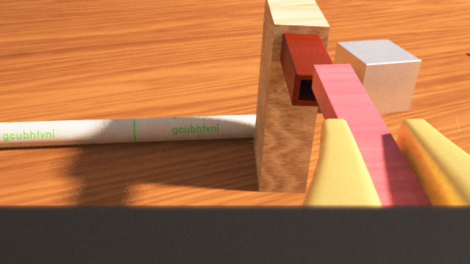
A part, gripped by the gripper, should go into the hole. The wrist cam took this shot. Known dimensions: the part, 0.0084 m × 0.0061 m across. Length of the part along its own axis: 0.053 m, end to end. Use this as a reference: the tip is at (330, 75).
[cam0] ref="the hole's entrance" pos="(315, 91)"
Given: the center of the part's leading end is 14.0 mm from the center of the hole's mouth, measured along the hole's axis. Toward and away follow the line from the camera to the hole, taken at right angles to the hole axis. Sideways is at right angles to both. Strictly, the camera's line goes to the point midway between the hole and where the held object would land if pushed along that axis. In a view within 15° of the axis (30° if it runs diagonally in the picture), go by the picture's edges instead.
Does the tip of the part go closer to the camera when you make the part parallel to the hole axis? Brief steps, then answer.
If it were straight, the part would be seen about 26° from end-on
It's seen about 31° from end-on
Its back end leans 31 - 26 = 5° farther from the camera, so its tip points closer to the camera
So: no
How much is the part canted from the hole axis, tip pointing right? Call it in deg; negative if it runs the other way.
-1
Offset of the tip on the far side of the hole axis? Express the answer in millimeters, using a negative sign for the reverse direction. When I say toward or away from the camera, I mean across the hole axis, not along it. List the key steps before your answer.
Tip at (330, 75), hole at (315, 91)
Gap along the axis ≈ 14.0 mm
Pushed straight in, it lands at (320, 54)
Its miss has a component of 32.3 px closer to the camera
Scale that way ≈ 3.43 px/mm
Offset = 32.3 / 3.43 = 9.4 mm
So: -9.4
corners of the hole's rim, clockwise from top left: (301, 79), (333, 80), (330, 102), (298, 101)
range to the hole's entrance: 14.1 cm
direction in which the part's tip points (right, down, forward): [-0.08, -0.54, 0.84]
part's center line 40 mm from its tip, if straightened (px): (374, 171)
